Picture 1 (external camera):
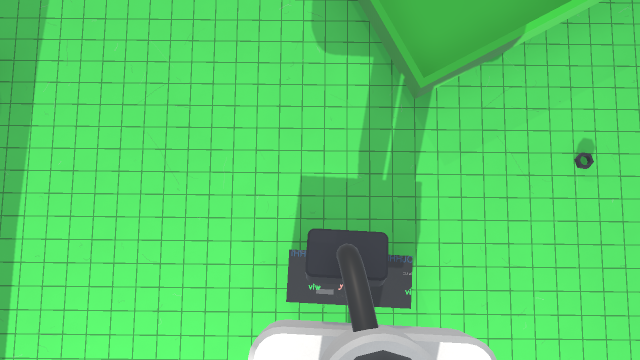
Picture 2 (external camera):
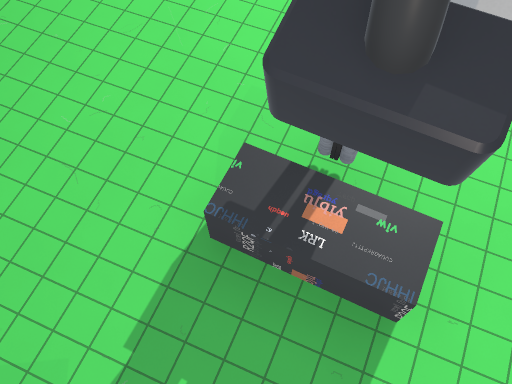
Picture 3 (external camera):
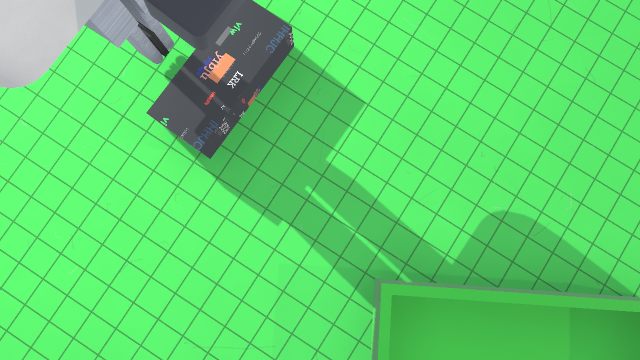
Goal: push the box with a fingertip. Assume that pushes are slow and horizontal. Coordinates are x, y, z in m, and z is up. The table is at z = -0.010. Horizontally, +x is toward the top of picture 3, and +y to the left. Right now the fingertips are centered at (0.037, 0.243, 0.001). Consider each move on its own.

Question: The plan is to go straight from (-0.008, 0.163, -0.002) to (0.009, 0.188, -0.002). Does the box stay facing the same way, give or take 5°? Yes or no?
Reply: Yes

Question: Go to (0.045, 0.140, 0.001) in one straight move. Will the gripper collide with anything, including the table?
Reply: Yes.

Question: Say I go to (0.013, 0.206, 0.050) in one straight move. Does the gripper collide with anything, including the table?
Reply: No

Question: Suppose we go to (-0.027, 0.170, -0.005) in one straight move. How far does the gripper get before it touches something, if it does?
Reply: About 0.024 m

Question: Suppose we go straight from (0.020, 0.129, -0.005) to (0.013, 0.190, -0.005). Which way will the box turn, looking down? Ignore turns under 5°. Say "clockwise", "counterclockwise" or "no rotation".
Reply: counterclockwise

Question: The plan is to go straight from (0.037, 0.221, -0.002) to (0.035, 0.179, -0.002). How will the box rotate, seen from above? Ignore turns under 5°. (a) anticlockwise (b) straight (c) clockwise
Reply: c

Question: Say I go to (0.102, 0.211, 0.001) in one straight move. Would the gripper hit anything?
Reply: No

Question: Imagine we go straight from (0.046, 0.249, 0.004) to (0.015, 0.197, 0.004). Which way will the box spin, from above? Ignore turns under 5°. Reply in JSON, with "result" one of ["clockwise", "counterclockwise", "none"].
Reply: {"result": "none"}

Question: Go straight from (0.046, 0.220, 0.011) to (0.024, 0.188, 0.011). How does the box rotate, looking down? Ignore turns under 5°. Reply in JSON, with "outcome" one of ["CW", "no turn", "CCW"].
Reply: {"outcome": "CW"}

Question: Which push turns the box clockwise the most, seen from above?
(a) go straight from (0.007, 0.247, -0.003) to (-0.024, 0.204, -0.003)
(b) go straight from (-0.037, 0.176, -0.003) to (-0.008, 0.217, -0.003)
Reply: (b)

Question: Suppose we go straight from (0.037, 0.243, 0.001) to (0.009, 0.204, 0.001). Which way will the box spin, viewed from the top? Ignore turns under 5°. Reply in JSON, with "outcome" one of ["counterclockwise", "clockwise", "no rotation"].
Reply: {"outcome": "counterclockwise"}

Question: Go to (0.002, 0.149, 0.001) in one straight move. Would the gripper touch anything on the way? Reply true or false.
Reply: true

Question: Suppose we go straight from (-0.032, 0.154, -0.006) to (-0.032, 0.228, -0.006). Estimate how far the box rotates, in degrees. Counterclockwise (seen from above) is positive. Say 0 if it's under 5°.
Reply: -27
